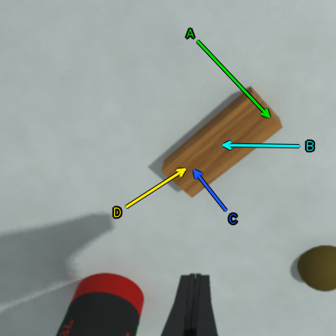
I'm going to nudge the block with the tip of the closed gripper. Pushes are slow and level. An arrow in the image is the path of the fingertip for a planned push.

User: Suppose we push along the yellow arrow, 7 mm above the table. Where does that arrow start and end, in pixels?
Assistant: From [126, 206] to [184, 169]

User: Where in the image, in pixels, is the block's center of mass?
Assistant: [219, 144]

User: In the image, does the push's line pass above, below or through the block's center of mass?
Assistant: Through it

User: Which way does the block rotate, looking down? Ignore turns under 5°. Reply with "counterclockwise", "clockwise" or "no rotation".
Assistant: no rotation
